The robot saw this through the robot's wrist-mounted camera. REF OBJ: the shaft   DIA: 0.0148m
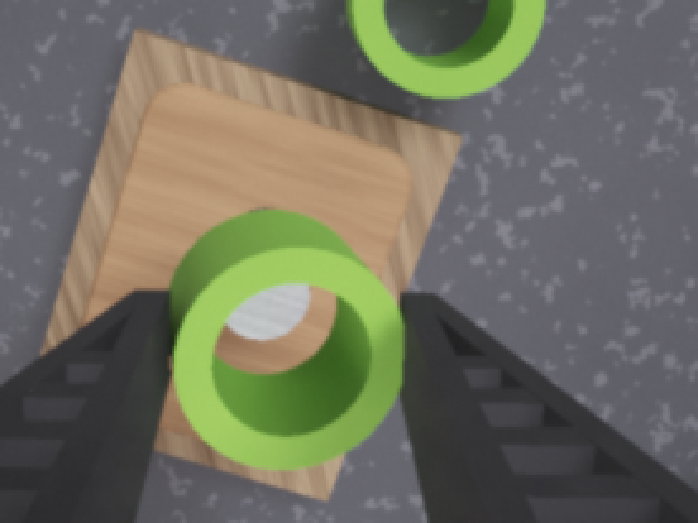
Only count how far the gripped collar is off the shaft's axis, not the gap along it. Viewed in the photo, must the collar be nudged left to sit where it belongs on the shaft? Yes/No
Yes

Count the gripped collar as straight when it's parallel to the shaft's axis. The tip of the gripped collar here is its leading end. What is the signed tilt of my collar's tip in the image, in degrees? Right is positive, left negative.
-10°
